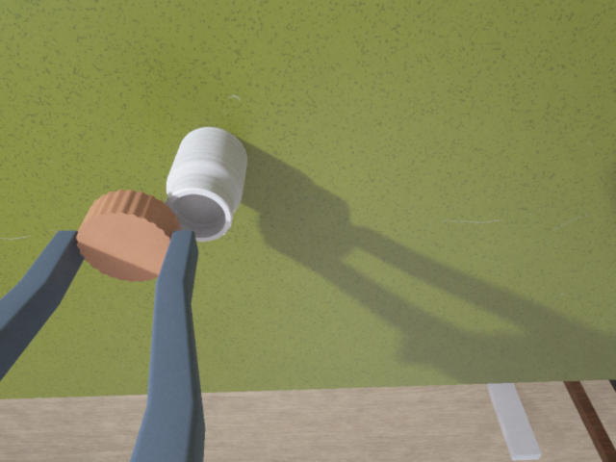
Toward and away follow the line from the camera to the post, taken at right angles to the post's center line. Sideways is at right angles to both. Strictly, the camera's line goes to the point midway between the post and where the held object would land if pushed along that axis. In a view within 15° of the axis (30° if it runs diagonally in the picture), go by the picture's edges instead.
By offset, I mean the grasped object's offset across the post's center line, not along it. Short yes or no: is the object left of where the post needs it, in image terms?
Yes
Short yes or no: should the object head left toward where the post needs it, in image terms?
No
